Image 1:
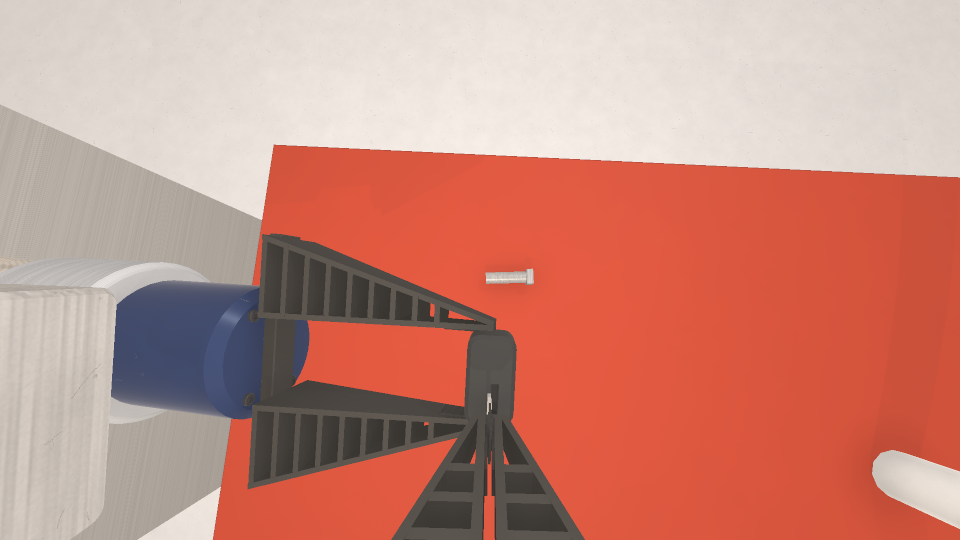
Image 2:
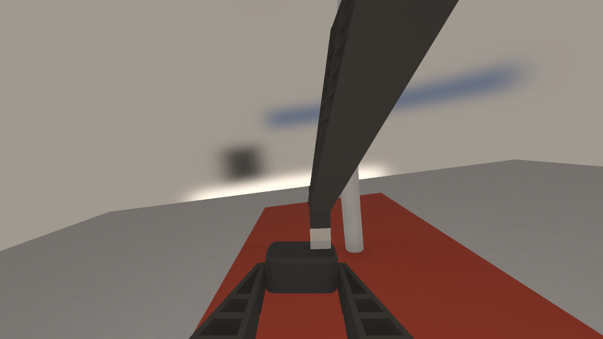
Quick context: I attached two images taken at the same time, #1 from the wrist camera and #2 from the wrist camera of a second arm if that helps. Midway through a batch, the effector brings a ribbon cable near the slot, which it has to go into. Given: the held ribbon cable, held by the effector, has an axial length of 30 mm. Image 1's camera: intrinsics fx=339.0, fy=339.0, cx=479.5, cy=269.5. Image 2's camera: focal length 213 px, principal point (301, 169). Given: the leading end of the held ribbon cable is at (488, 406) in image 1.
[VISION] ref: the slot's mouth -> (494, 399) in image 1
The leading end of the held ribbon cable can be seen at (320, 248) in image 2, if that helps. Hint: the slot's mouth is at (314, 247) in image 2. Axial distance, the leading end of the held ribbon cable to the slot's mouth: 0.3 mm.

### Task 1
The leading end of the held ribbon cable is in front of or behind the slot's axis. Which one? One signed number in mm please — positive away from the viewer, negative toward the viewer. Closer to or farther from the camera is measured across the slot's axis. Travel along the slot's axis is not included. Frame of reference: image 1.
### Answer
2.5
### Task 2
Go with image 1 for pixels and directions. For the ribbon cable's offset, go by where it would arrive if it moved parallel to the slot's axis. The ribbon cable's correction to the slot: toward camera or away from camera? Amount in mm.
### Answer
Toward camera, 2.5 mm.
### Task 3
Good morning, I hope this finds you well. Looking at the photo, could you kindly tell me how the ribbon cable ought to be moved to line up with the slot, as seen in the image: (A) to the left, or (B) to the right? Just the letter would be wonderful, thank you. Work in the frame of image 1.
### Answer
B
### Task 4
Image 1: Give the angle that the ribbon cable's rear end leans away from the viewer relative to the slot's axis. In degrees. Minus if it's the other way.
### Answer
-2
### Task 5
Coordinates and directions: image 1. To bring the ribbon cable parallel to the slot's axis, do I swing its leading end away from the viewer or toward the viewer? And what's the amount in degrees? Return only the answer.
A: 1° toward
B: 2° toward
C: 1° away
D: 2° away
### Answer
B
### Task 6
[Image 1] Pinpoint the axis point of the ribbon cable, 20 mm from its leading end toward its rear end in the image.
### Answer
(489, 430)
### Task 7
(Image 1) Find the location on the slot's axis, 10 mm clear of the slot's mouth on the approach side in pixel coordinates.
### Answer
(494, 410)
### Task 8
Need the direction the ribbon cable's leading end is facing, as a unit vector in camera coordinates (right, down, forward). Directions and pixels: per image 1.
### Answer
[0.01, 0.04, 1.00]
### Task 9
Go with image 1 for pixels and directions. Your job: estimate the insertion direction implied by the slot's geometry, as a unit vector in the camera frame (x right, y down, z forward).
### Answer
[0.03, 0.01, 1.00]
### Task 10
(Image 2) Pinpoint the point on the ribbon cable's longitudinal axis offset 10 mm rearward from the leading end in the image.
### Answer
(320, 228)
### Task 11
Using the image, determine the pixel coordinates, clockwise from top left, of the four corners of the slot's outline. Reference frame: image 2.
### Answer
(303, 245), (325, 245), (326, 248), (303, 248)
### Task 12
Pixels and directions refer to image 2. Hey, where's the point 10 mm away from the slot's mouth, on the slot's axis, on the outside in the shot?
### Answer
(315, 227)
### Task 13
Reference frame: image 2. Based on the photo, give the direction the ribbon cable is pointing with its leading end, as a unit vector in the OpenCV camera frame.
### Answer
[0.03, 0.99, 0.12]
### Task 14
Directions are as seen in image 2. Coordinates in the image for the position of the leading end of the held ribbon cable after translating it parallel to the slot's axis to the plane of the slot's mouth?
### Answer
(320, 249)
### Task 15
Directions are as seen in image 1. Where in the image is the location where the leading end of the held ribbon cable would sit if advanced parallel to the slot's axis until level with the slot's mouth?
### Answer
(488, 406)
